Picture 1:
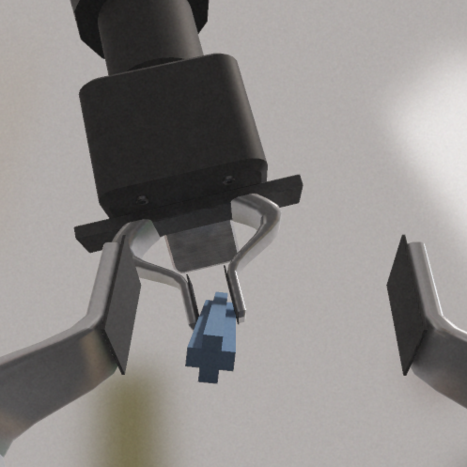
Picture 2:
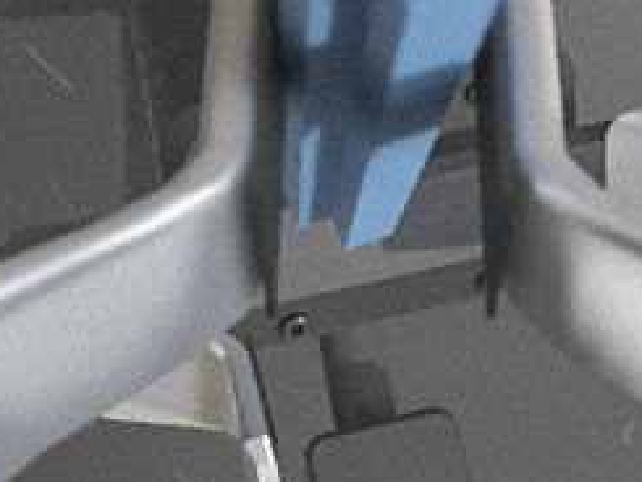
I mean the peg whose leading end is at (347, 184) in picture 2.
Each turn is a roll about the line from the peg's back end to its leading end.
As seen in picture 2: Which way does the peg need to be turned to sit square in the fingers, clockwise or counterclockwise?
Clockwise
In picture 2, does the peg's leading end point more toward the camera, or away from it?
Away
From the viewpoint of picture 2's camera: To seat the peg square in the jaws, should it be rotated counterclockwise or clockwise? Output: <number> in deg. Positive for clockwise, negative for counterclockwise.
20.2
